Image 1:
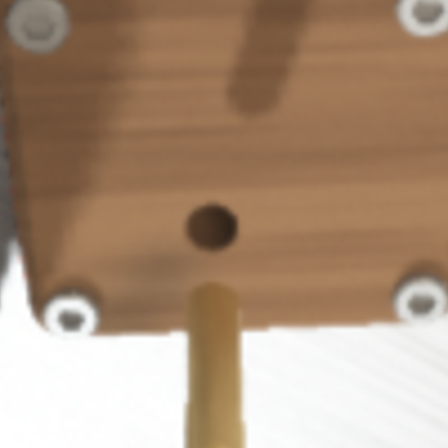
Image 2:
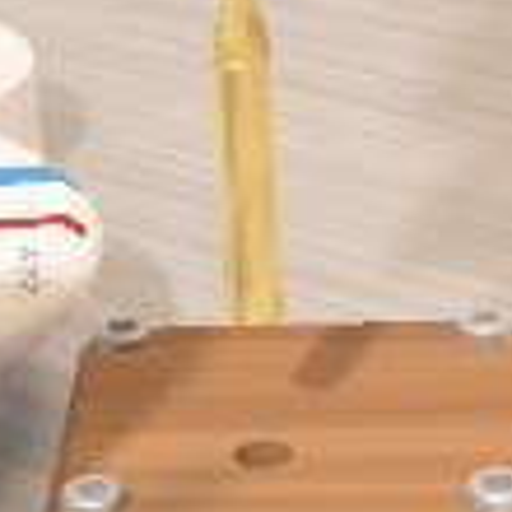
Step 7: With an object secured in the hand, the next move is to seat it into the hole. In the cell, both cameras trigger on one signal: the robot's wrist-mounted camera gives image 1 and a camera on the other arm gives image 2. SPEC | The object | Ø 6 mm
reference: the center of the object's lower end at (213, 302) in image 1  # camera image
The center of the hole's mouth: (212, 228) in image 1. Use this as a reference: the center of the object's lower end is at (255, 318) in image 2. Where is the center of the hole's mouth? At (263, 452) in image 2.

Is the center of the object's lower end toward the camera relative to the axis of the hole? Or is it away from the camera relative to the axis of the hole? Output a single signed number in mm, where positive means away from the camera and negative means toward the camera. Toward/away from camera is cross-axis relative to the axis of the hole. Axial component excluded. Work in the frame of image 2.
+0.1
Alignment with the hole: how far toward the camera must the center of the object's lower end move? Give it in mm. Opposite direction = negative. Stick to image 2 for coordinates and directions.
+0.1
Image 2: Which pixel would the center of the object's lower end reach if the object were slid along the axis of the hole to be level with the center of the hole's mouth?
(263, 452)
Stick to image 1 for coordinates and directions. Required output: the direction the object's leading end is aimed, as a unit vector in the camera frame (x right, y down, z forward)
[-0.04, -0.55, 0.83]
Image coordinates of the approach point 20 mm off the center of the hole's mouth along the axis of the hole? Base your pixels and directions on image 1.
(213, 323)
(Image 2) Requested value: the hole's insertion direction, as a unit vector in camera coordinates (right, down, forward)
[0.09, 0.91, 0.39]
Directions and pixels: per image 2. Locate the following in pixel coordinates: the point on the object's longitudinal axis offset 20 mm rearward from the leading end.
(245, 144)
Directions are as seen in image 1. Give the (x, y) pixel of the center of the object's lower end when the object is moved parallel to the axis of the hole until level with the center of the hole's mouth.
(211, 227)
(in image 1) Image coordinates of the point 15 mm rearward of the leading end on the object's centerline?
(214, 382)
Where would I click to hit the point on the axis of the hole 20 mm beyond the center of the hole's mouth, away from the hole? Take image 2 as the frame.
(254, 286)
